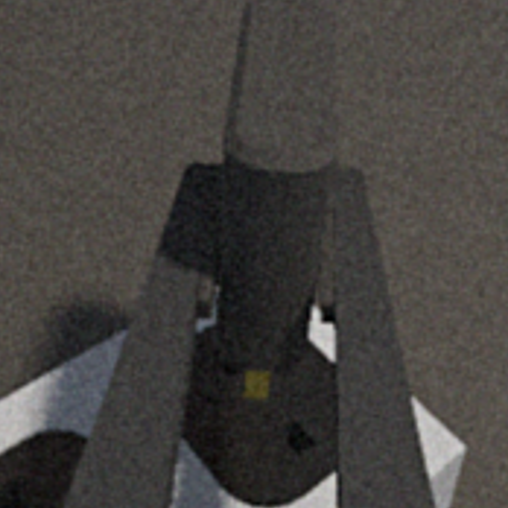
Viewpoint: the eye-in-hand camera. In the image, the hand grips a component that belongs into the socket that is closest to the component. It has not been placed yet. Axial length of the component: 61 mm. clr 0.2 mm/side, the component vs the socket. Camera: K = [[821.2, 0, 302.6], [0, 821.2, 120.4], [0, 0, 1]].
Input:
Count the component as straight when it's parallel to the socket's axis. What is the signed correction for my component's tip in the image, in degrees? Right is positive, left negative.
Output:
3°

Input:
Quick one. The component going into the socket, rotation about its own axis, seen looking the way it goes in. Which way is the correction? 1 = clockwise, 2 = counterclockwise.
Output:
2

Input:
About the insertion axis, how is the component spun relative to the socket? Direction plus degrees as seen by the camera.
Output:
CW 41°

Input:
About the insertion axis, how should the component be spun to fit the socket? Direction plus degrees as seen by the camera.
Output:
CCW 41°

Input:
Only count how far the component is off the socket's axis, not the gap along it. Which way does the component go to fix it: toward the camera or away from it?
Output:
Toward the camera, 1 mm.

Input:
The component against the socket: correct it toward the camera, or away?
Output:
toward the camera

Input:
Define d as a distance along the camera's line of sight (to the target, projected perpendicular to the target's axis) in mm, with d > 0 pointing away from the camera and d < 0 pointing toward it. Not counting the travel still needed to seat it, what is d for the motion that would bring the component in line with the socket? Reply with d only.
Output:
-1
